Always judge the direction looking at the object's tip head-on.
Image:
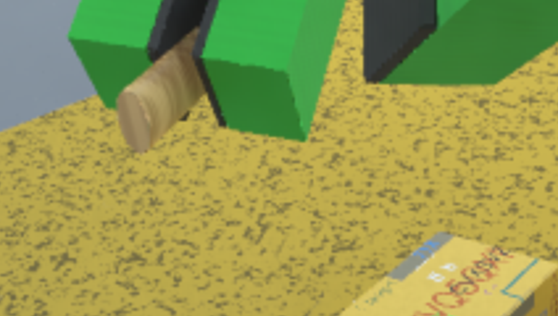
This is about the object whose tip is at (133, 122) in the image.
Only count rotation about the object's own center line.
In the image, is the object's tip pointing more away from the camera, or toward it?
toward

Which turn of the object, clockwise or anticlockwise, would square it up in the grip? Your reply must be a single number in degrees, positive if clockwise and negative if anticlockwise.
18

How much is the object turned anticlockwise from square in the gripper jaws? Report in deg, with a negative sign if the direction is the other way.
18
